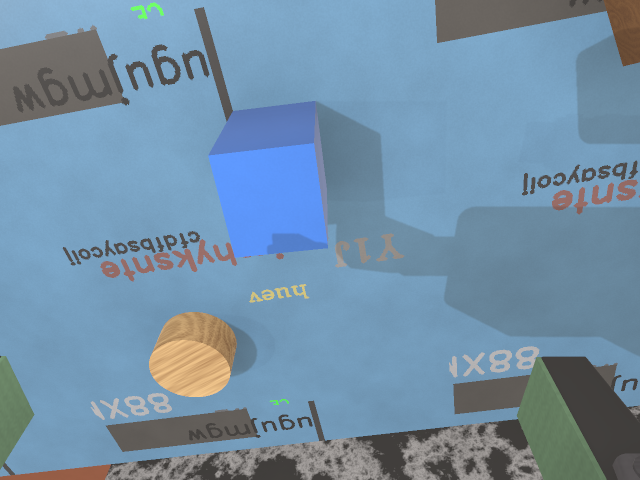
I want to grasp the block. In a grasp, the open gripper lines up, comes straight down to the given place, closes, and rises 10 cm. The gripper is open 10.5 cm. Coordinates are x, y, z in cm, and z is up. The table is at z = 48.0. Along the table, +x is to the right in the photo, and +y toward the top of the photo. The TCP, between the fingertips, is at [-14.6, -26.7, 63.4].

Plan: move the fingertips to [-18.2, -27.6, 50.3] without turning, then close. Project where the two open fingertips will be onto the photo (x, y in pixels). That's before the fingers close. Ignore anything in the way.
[105, 174] and [335, 174]

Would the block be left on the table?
No.

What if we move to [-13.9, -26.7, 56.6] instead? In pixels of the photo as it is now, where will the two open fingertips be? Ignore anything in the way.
[153, 223] and [469, 224]

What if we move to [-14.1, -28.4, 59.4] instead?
[129, 319] and [479, 319]
